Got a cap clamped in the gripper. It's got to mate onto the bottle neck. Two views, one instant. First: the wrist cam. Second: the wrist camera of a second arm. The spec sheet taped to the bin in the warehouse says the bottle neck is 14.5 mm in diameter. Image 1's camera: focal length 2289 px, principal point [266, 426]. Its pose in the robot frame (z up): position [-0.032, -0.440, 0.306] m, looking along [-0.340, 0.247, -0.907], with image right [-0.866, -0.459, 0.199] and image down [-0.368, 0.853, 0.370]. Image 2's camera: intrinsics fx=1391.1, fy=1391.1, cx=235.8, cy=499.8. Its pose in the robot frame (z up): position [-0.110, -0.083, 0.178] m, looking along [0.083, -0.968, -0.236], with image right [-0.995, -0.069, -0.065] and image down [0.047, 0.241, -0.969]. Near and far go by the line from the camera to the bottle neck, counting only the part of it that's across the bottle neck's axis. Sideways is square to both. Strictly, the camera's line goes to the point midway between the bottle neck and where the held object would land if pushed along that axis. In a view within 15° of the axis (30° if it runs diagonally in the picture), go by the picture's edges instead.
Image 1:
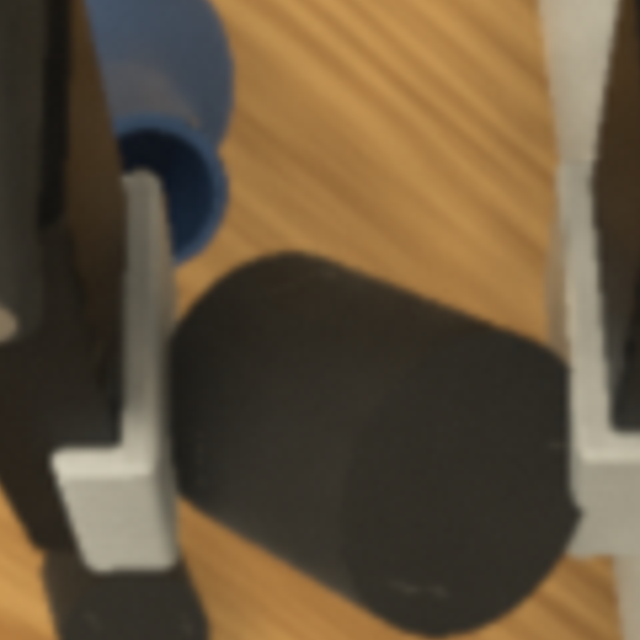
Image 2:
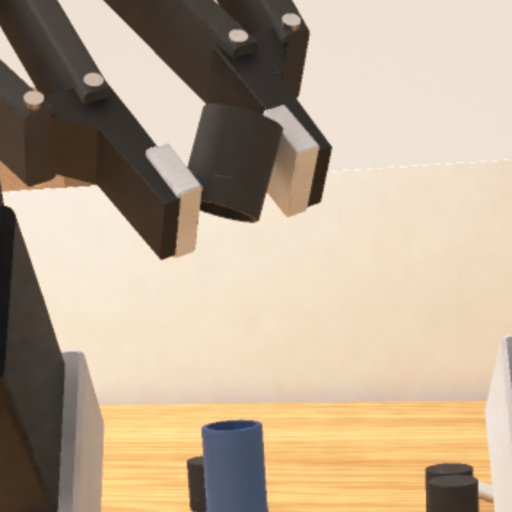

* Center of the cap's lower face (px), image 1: [272, 389]
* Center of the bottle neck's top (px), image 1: [146, 195]
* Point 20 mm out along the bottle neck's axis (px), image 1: [185, 267]
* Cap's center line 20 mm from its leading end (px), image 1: [456, 480]
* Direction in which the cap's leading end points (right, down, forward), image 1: [-0.54, -0.28, 0.79]
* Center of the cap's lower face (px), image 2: [218, 210]
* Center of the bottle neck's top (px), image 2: [231, 425]
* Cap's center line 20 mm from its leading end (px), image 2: [241, 124]
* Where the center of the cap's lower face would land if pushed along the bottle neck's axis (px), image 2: [233, 424]
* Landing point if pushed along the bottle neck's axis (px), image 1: [155, 184]
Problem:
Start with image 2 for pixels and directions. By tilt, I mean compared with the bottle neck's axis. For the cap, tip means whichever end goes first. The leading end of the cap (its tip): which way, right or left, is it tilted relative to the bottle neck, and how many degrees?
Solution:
Left, 19°
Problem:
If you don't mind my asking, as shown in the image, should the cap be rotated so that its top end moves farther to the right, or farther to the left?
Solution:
Its top end should move 19° farther to the left.
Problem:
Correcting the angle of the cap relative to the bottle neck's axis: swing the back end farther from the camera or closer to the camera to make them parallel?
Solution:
Closer
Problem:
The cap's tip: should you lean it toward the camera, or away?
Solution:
away
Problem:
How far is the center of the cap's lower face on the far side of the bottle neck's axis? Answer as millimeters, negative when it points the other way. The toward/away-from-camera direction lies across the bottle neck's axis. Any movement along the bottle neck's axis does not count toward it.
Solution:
1.2
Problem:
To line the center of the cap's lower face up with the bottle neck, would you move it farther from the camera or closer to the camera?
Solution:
Closer
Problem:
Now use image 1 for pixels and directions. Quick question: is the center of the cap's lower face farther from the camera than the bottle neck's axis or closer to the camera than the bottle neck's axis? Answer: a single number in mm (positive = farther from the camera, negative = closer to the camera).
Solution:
-0.5
